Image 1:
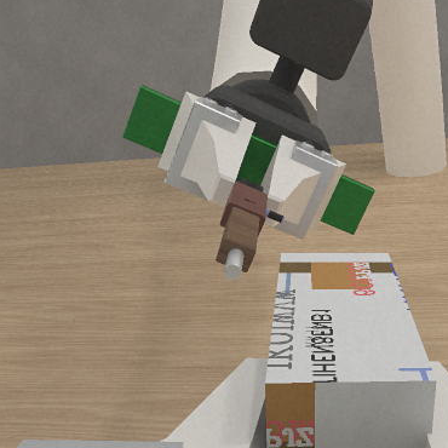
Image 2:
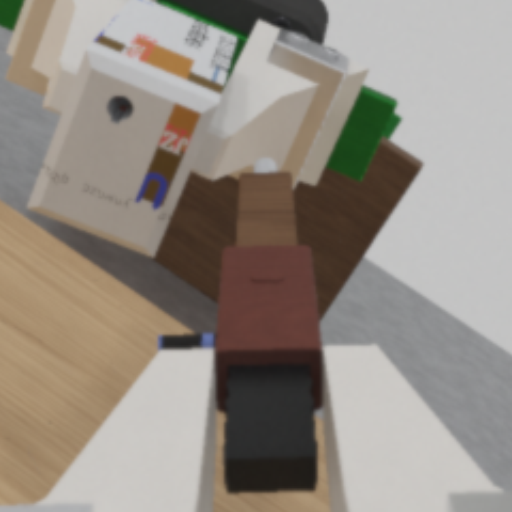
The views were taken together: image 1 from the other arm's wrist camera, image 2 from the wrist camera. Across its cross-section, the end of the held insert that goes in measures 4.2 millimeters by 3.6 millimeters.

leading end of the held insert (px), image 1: (232,272)
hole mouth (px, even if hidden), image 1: (347,277)
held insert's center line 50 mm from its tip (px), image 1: (245,211)
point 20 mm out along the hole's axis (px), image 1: (342,248)
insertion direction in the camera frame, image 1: [0.09, 0.35, -0.93]
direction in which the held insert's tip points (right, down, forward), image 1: [0.13, 0.35, -0.93]
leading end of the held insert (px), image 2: (265,167)
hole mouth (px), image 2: (120,108)
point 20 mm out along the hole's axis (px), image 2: (97,146)
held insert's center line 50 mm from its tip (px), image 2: (268,311)
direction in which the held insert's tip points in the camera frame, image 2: [-0.04, -0.33, 0.94]
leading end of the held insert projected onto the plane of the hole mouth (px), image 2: (265,164)
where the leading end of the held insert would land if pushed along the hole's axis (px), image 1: (231,275)

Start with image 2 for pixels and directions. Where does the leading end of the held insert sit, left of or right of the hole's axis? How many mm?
right, 24.5 mm

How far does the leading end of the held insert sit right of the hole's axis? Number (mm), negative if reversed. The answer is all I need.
+24.5

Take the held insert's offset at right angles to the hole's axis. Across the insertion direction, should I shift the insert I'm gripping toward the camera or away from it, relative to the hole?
I should shift it toward the camera.

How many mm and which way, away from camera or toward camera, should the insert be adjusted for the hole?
1.3 mm toward the camera.

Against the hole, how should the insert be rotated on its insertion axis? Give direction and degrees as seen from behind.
Clockwise 24°

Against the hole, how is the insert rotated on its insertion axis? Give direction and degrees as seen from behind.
Anticlockwise 24°

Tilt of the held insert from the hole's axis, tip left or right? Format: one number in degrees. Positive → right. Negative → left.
-2
